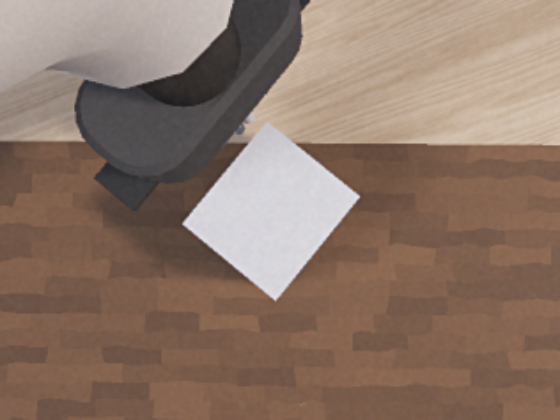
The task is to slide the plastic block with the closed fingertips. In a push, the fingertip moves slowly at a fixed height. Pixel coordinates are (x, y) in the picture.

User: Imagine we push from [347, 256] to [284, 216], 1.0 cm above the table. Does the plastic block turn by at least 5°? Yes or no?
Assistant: No
